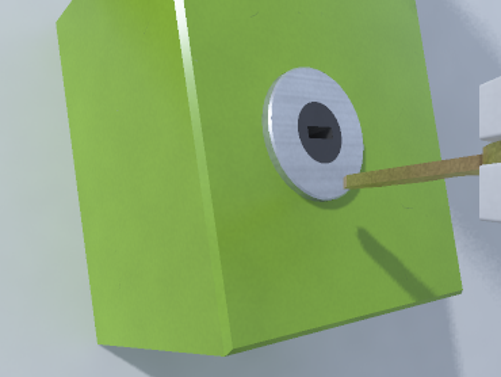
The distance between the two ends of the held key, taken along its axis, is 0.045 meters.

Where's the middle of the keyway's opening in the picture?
(320, 132)

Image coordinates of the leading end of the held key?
(347, 183)

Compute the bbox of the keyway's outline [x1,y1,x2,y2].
[307, 125, 333, 139]

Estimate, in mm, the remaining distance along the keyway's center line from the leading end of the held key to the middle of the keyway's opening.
6.1 mm

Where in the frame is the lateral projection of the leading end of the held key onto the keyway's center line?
(344, 123)

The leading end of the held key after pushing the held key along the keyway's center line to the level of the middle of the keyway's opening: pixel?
(322, 190)

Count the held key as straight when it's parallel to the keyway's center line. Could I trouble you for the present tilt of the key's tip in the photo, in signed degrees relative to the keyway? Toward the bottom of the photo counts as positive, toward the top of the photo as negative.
-5°

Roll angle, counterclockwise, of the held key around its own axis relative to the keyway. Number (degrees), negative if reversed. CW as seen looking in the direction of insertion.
-5

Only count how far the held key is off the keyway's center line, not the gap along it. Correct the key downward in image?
No

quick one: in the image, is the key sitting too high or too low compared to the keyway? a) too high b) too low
b

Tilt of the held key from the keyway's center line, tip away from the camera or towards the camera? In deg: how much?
Away, 4°

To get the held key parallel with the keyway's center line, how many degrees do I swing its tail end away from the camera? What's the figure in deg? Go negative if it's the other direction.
4

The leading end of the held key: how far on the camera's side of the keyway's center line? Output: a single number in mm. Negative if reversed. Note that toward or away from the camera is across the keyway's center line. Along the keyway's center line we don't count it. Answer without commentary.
4.4

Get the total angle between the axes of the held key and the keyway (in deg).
7°
